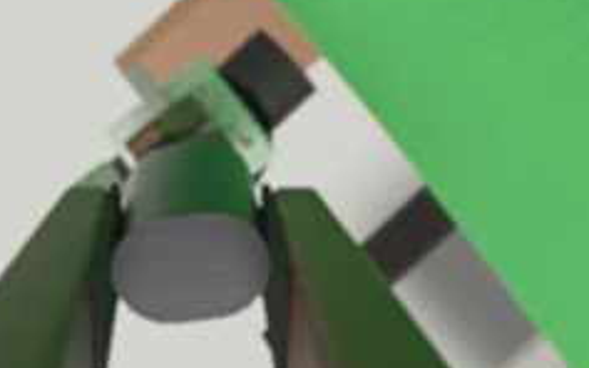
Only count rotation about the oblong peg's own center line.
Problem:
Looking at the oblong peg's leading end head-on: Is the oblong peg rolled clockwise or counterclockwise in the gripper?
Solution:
Clockwise
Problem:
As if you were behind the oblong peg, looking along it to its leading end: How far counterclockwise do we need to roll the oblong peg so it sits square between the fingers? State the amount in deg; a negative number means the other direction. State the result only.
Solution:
-8
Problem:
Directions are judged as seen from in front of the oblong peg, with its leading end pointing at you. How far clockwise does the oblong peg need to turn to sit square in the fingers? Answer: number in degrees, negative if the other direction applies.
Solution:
-8
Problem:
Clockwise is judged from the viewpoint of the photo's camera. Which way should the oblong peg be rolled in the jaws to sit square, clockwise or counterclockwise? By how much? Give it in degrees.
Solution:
Clockwise, 8°
